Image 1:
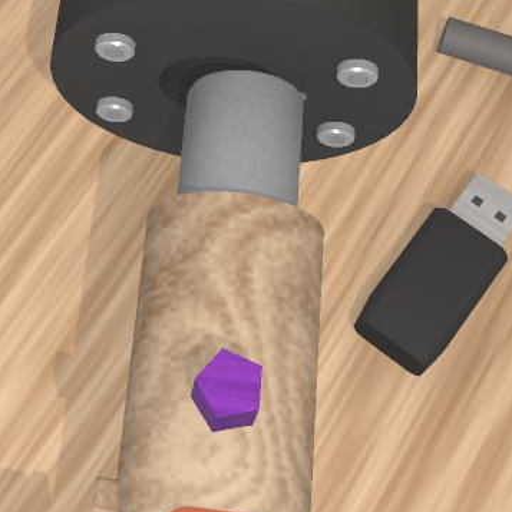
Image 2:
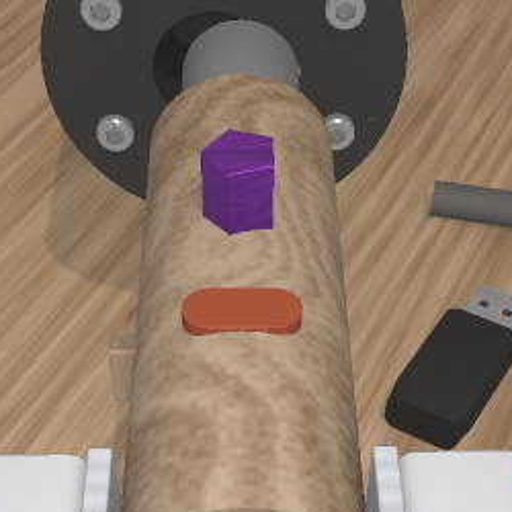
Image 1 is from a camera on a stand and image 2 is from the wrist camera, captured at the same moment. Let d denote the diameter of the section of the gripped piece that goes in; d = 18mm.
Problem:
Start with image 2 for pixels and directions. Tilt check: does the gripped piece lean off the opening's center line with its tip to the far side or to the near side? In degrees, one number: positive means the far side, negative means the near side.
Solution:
0
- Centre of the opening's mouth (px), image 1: (220, 86)
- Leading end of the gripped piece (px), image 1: (245, 96)
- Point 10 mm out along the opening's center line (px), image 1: (215, 144)
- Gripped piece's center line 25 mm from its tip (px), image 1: (233, 247)
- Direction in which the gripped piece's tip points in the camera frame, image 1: [0.13, -0.86, 0.49]
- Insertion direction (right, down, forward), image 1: [0.13, -0.86, 0.49]
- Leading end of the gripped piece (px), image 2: (240, 71)
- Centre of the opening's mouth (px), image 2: (214, 70)
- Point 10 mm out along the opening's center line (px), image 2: (214, 107)
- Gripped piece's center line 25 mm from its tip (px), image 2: (241, 170)
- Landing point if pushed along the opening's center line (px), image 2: (240, 66)
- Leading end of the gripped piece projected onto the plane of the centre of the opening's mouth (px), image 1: (246, 87)
